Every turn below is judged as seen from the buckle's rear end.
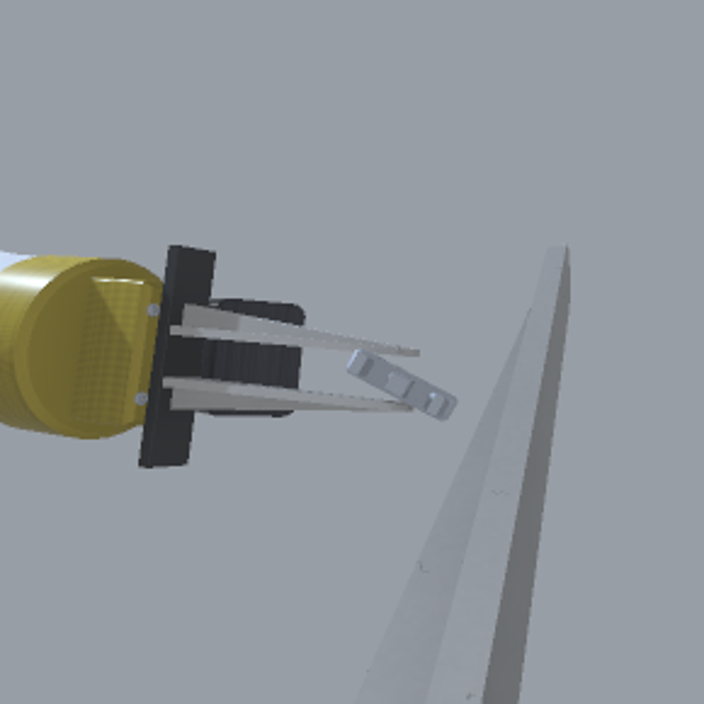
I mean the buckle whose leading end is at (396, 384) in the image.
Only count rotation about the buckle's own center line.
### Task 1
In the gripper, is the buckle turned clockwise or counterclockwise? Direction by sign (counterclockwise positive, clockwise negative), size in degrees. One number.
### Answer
23.4
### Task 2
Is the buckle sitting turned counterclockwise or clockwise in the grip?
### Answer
Counterclockwise
